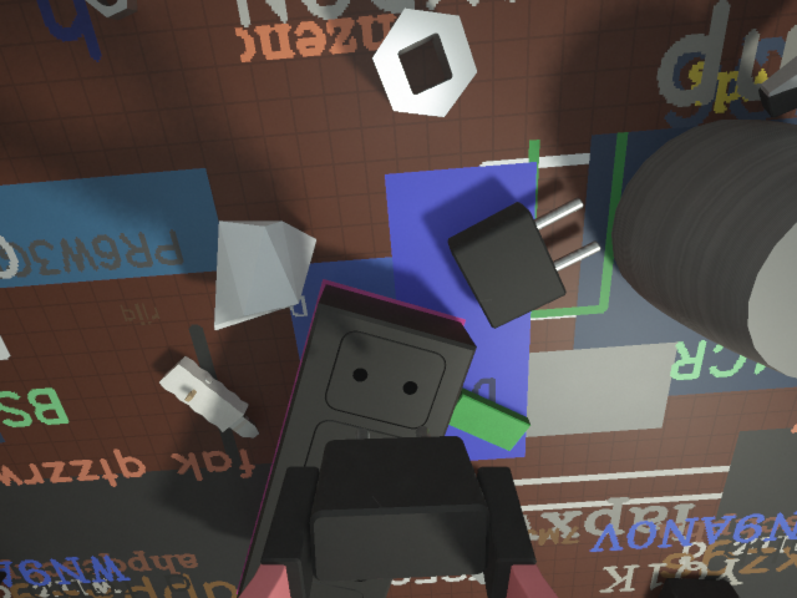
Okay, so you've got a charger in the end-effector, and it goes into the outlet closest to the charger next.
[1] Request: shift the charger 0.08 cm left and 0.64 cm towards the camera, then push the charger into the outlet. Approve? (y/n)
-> No. Tilt the charger's rear end 2 degrees away from the camera, pivoting on its leading end. Turn it 18 degrees clockwise, as seen from its rear end. Then make that move, and guide it straight in.

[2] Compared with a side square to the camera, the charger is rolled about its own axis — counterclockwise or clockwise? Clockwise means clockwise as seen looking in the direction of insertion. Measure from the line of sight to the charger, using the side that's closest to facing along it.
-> clockwise

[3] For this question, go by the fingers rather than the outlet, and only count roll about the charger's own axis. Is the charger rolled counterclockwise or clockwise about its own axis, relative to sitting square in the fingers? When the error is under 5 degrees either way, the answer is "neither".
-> neither

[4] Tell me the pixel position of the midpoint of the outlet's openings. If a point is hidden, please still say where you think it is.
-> [385, 381]

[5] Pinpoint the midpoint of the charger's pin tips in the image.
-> [392, 432]

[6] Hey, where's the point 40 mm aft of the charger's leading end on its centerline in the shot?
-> [398, 515]

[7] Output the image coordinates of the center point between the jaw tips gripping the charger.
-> [398, 491]

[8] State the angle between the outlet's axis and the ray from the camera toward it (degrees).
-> 24 degrees

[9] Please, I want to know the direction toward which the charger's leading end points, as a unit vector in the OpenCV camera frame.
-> [-0.05, -0.20, 0.98]

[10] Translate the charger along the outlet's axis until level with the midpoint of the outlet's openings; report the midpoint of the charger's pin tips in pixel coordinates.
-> [388, 397]
